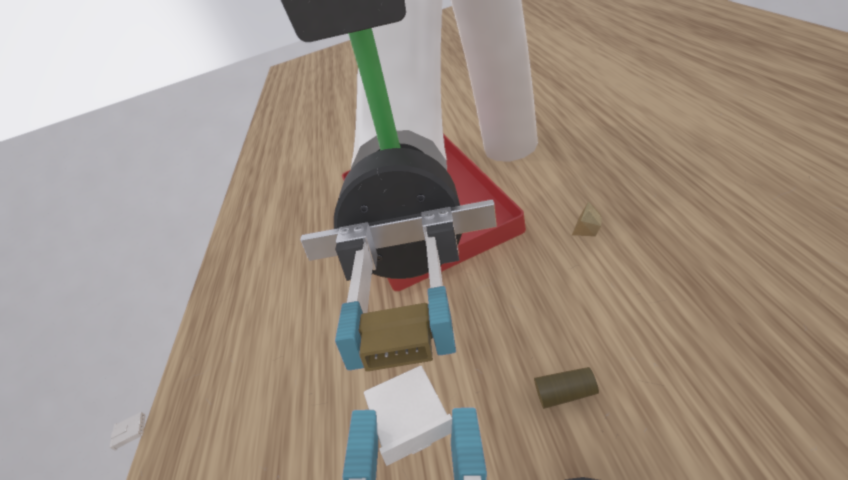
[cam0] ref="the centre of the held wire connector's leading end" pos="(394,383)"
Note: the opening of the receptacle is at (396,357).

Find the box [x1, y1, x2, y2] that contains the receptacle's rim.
[364, 345, 428, 368]
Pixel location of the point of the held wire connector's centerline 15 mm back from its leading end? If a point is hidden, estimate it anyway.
(407,413)
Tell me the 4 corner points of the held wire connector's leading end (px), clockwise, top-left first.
(363,391), (421,364), (424,376), (368,402)
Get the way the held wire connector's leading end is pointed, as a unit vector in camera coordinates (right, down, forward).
[-0.36, -0.43, 0.83]
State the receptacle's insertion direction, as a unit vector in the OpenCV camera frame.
[-0.04, -0.51, 0.86]
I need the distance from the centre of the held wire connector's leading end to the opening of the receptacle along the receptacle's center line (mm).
8.2
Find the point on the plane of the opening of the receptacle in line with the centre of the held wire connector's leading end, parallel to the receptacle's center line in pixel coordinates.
(395,367)
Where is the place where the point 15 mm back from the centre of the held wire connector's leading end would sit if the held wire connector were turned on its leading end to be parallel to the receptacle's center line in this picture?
(394,417)
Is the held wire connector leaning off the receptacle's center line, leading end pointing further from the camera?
yes
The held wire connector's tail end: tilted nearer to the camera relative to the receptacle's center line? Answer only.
yes
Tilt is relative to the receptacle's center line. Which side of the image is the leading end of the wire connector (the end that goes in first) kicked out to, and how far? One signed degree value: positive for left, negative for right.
19°
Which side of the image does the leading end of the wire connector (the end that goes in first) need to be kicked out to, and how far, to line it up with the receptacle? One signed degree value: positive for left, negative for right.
-19°
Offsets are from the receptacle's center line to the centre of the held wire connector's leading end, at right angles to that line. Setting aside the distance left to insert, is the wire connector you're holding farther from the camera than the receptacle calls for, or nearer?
Farther
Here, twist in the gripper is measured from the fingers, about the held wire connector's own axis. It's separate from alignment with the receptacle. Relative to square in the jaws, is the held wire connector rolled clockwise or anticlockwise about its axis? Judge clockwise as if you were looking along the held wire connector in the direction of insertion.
anticlockwise
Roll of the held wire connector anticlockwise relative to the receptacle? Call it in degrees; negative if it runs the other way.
+1
